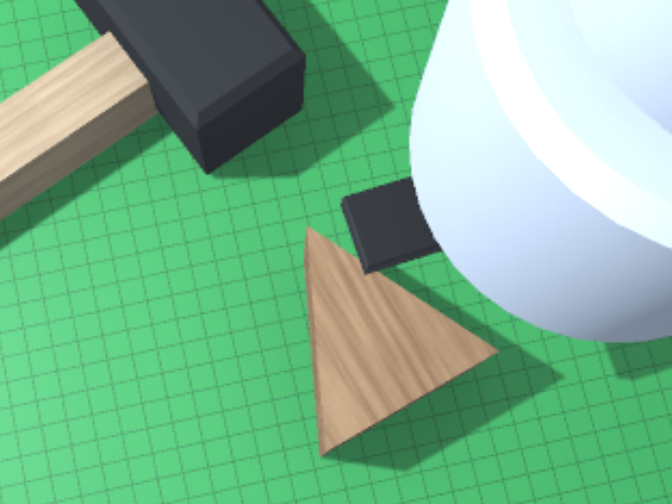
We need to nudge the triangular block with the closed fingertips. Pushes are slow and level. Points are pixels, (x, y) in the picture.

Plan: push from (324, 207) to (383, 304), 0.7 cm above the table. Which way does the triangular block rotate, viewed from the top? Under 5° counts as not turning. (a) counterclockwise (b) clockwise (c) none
c
